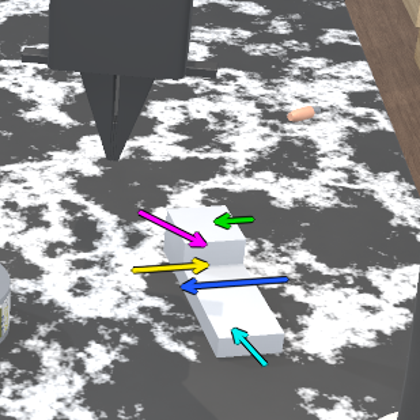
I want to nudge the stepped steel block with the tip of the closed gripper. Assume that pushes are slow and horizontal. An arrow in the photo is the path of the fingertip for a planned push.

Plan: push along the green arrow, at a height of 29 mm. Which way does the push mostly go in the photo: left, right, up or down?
left

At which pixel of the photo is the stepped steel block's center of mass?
(214, 271)

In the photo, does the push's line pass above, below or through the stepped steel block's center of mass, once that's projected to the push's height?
Above it

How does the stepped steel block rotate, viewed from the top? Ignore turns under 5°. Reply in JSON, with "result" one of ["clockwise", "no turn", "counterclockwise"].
{"result": "counterclockwise"}
